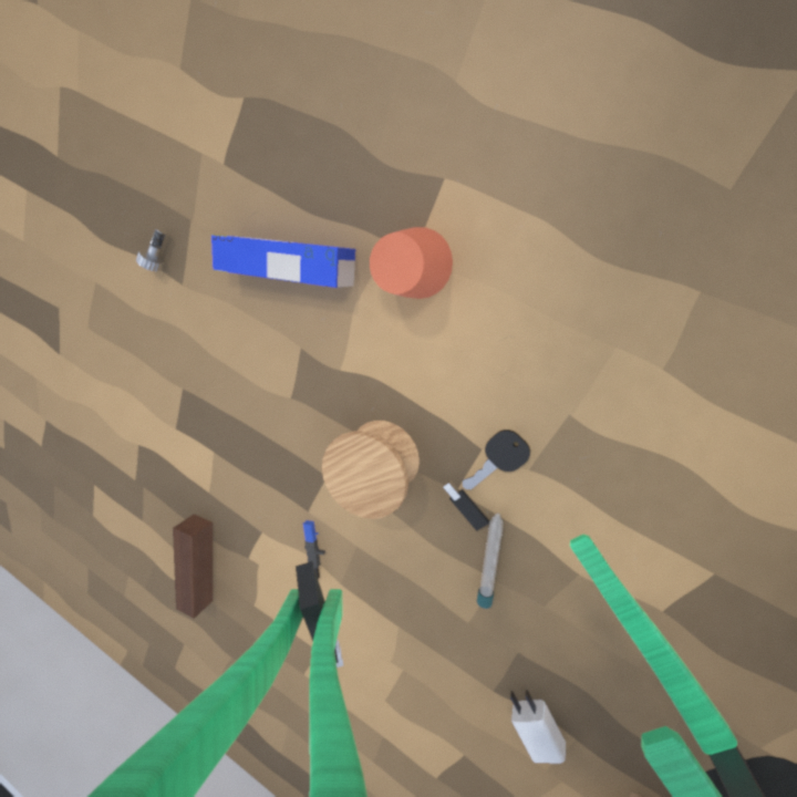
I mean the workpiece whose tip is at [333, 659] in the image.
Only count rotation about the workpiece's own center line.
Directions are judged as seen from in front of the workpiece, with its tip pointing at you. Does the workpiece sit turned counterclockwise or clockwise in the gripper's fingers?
clockwise

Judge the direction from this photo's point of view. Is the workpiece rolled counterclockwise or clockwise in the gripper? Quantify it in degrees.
counterclockwise, 16°

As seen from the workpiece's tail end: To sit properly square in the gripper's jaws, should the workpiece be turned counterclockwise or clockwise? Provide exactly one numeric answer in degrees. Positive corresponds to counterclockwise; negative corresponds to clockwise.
-16
